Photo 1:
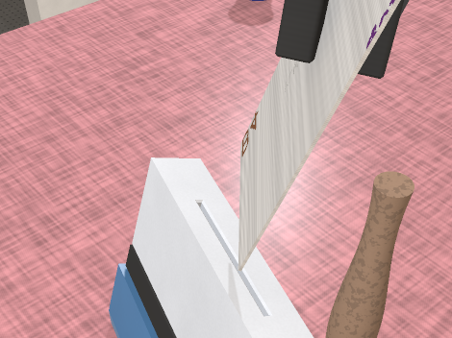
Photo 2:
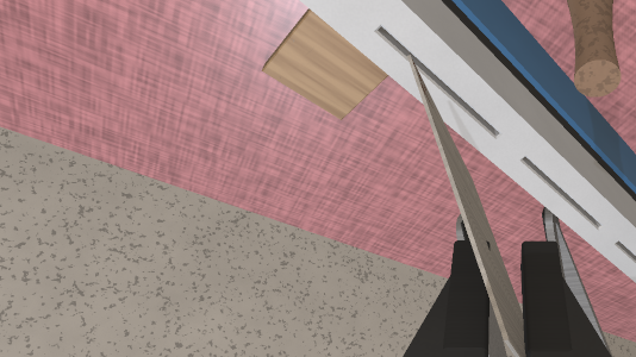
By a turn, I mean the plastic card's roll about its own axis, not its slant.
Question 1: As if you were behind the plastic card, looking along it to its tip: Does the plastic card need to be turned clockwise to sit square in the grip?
Yes
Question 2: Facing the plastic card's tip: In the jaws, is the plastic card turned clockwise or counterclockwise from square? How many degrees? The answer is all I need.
16 degrees clockwise
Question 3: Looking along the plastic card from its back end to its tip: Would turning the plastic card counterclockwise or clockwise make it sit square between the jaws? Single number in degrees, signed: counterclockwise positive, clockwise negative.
-16
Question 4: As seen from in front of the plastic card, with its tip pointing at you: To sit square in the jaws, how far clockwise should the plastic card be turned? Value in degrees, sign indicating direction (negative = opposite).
-16
